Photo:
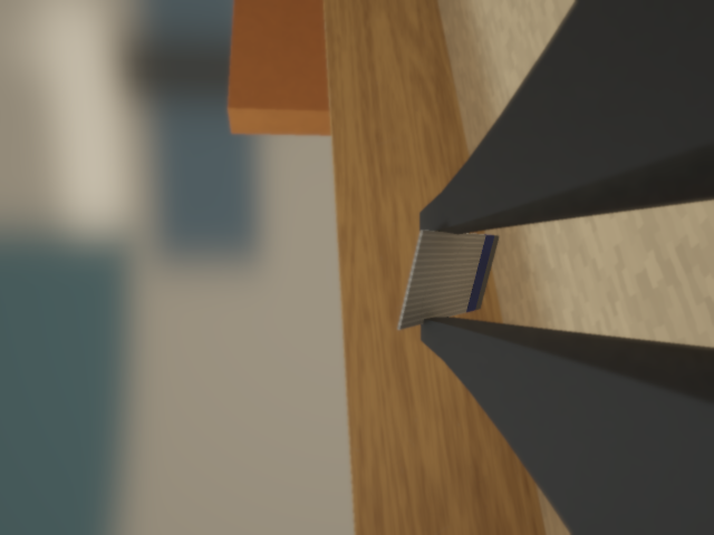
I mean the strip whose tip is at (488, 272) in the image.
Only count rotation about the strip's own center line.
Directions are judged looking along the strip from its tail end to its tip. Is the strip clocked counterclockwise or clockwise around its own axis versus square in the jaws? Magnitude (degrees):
16° clockwise

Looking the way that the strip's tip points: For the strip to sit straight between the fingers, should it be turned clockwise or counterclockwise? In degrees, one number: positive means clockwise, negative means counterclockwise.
-16

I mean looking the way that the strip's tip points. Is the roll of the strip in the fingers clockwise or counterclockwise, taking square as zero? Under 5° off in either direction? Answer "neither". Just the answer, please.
Clockwise
